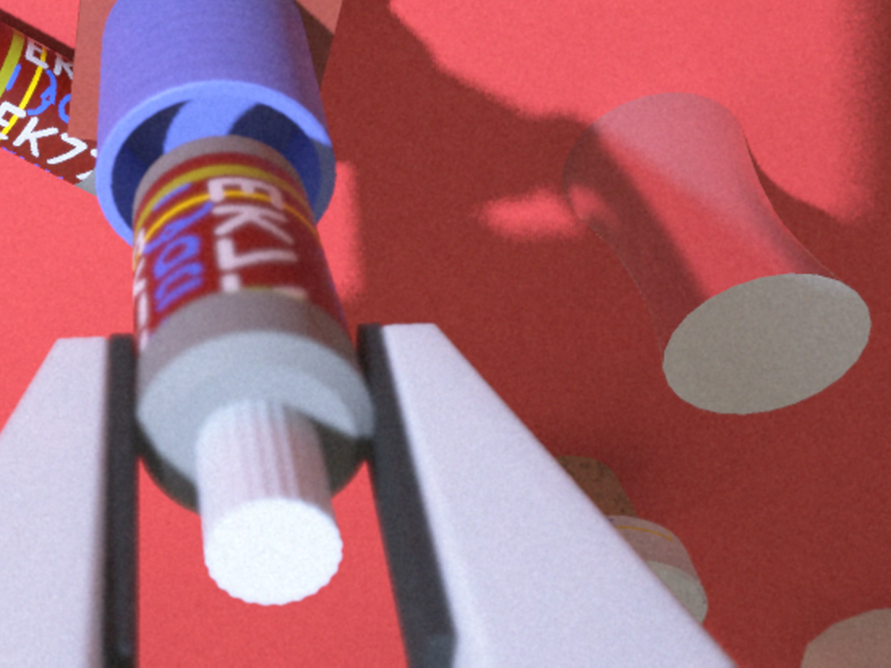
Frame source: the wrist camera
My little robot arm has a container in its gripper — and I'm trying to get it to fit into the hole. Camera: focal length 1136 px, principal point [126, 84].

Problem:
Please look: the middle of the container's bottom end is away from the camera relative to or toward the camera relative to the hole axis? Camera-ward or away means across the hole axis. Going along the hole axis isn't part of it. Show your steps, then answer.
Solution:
Leading end at [219, 206], hole at [215, 183]
Gap along the axis ≈ 9.6 mm
Pushed straight in, it lands at [214, 159]
Its miss has a component of 24.1 px toward the camera
Scale that way ≈ 6.1 px/mm
Offset = 24.1 / 6.1 = 4.0 mm
=> toward

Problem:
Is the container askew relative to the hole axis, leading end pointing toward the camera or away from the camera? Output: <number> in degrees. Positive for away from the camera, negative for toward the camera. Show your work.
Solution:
Leading end at [219, 206]
50 mm back along its center line: [265, 501]
If it were straight, that would be at [254, 579]
The difference has a component of 67.7 px toward the camera
At about 7.37 px/mm, that's 67.7 / 7.37 = 9.2 mm
Its back end leans asin(9.2 / 50) = 11° that way, so its leading end points away from the camera
=> +11

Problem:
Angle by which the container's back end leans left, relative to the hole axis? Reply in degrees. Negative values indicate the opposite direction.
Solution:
-2

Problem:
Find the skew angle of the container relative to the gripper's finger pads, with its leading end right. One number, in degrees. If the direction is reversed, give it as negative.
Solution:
-1

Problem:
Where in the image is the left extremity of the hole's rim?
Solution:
[111, 192]

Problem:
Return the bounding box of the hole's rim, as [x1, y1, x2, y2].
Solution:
[110, 95, 321, 262]

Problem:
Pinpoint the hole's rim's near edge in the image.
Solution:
[207, 96]

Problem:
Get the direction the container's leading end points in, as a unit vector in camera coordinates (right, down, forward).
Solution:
[0.00, -0.38, 0.92]

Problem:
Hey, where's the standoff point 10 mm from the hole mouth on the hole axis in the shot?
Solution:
[220, 233]
